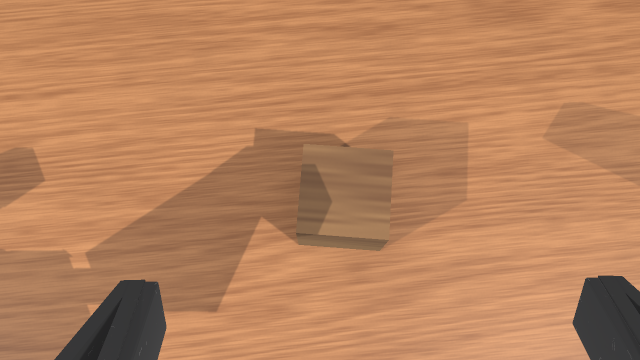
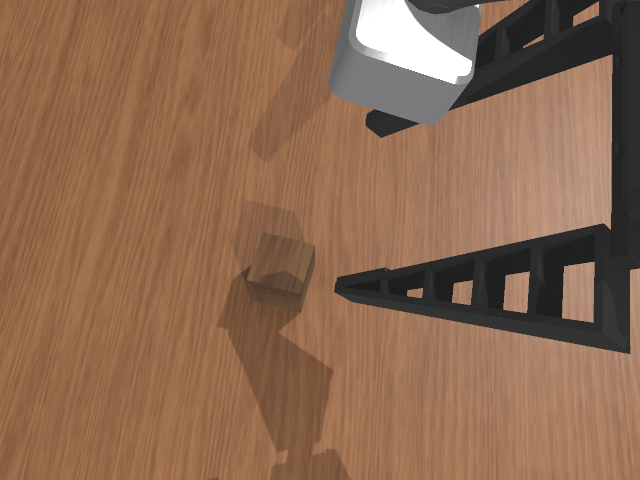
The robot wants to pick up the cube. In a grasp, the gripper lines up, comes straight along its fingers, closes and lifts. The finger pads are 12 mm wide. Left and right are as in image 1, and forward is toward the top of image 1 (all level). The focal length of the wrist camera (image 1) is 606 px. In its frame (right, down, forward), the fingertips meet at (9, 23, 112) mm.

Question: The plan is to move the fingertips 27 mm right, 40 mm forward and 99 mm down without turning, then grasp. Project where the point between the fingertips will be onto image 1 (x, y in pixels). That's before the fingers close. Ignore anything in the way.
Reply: (420, 198)

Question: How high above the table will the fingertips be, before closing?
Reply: 13 mm

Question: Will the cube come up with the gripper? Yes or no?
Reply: No

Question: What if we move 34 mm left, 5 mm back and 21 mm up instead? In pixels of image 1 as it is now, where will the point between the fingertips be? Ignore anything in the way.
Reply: (155, 331)
